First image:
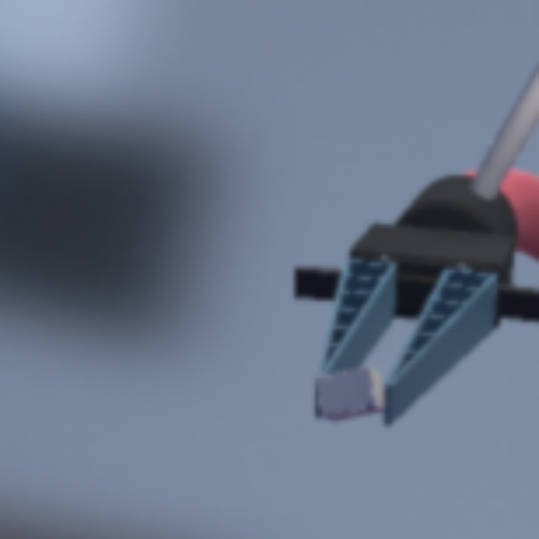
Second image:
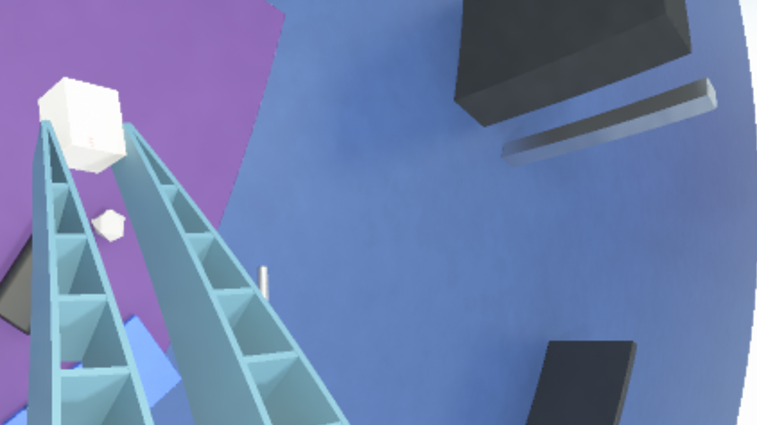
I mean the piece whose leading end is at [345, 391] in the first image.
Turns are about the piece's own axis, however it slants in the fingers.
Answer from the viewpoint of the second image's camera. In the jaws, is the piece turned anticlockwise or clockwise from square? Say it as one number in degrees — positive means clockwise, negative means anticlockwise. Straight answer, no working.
18
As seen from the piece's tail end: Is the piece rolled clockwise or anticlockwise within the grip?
clockwise
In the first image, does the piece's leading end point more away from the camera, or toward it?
toward
